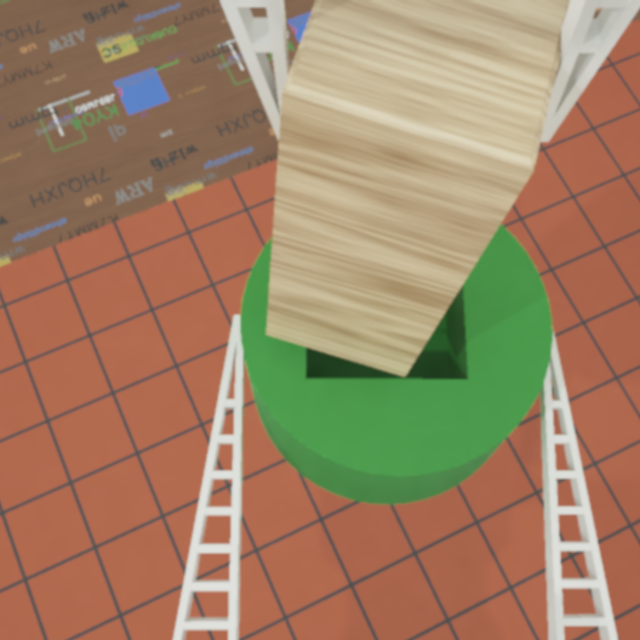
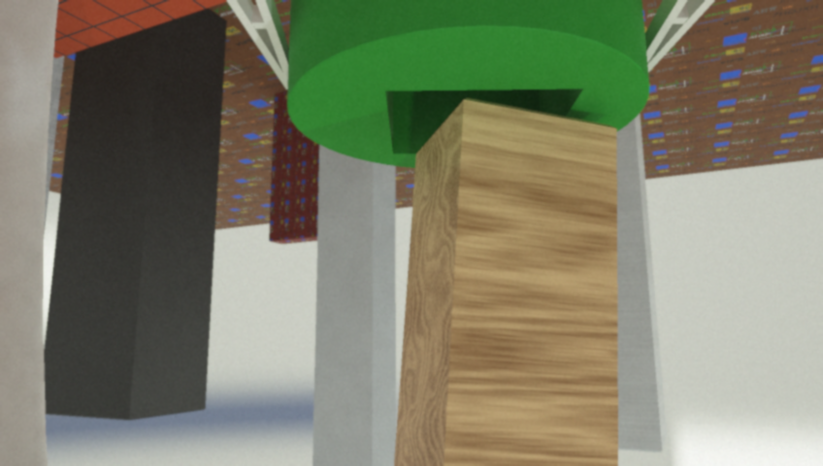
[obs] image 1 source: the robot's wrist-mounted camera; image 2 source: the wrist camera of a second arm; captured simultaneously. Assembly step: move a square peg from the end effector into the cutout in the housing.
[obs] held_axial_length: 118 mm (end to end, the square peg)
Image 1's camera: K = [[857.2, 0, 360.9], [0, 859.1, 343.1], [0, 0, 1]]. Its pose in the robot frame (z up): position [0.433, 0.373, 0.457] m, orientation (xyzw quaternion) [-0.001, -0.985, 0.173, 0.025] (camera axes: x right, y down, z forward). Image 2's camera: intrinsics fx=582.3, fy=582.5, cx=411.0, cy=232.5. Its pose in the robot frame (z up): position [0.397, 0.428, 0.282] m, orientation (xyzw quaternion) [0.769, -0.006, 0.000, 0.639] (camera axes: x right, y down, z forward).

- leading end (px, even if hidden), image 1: [354, 293]
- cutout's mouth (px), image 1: [385, 303]
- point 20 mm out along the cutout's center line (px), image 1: [391, 275]
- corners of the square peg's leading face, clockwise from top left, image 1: [310, 216], [433, 254], [401, 372], [271, 333]
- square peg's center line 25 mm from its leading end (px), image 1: [365, 258]
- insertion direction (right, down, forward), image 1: [-0.05, 0.34, 0.94]
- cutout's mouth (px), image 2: [474, 126]
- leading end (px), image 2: [507, 138]
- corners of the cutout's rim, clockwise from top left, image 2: [385, 90], [583, 88], [541, 152], [393, 154]
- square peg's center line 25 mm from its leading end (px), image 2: [504, 226]
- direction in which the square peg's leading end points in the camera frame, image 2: [0.07, -0.98, 0.21]
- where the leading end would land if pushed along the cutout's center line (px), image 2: [507, 128]
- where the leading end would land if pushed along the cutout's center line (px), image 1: [354, 297]

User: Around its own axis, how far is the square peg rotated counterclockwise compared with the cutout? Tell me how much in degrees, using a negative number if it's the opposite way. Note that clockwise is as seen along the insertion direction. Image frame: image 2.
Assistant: -16

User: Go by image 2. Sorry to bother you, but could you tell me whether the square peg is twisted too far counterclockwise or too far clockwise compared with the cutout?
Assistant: Clockwise

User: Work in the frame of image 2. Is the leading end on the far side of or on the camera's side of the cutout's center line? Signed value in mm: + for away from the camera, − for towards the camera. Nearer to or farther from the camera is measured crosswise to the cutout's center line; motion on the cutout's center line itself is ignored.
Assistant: +3

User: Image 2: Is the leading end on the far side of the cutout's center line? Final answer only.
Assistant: yes

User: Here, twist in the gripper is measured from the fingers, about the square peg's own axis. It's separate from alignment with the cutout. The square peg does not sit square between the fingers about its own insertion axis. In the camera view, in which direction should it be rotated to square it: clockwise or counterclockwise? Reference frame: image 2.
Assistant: Counterclockwise

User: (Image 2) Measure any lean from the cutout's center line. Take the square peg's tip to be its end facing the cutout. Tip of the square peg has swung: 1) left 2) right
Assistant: 2

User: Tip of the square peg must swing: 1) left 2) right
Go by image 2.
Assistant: 1

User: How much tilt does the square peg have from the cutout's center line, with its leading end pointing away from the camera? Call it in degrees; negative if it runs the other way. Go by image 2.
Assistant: +2

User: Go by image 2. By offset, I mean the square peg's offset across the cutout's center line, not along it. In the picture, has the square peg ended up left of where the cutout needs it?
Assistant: No

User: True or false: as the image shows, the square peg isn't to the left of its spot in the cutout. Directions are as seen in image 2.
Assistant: True
